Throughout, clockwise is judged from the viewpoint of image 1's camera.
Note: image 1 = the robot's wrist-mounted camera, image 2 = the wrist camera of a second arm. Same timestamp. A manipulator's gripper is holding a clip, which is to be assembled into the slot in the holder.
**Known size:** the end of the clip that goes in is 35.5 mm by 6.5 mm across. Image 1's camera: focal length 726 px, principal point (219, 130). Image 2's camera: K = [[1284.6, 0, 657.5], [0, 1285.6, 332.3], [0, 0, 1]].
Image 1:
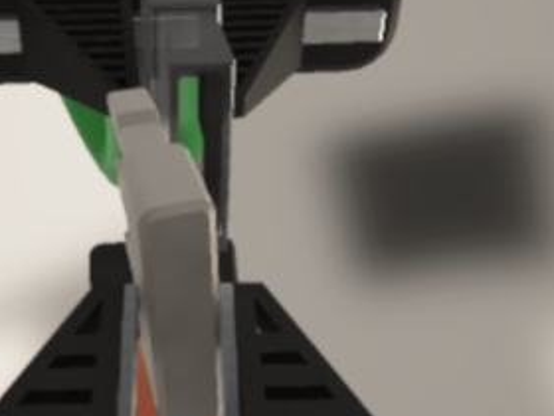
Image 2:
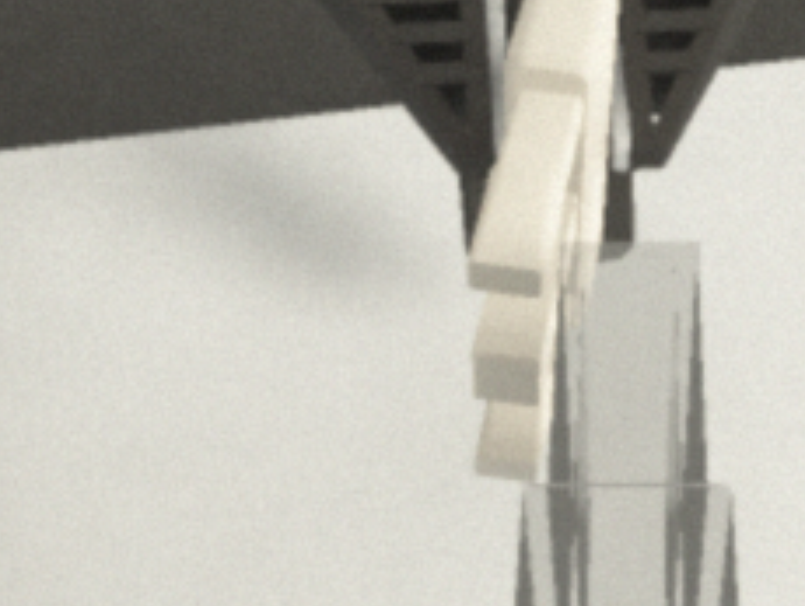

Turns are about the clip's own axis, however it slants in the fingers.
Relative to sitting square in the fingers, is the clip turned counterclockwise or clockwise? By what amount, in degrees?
Counterclockwise, 3.7 deg

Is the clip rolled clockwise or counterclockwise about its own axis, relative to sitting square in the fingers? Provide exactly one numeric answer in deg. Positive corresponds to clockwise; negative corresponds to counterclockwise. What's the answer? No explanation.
-3.7
